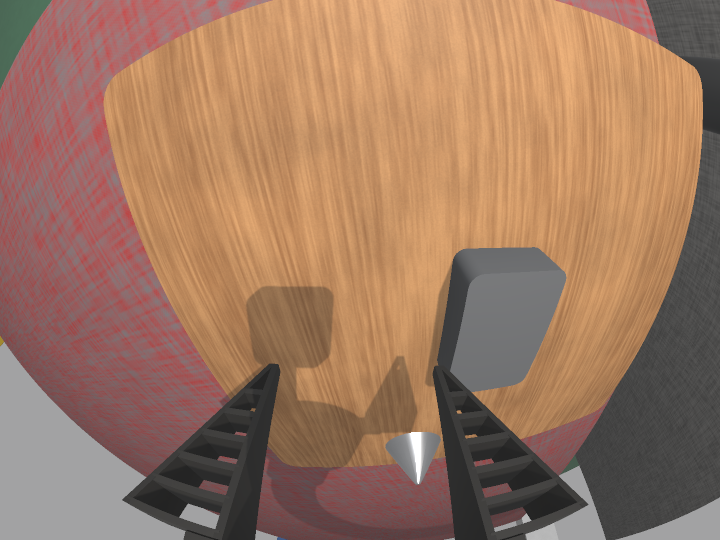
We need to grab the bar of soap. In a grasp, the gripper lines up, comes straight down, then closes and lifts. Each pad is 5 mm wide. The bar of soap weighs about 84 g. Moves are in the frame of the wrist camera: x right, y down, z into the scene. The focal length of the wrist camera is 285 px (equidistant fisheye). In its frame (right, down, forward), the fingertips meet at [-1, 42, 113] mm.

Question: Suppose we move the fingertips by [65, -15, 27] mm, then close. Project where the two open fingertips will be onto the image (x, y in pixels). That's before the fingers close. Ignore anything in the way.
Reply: [422, 321] and [530, 317]

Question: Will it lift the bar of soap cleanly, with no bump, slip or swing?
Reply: No

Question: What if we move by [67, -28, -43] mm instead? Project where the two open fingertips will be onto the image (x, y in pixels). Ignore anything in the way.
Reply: [485, 319] and [629, 308]

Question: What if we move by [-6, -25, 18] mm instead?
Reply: [275, 304] and [413, 306]

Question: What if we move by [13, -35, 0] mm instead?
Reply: [308, 286] and [466, 288]
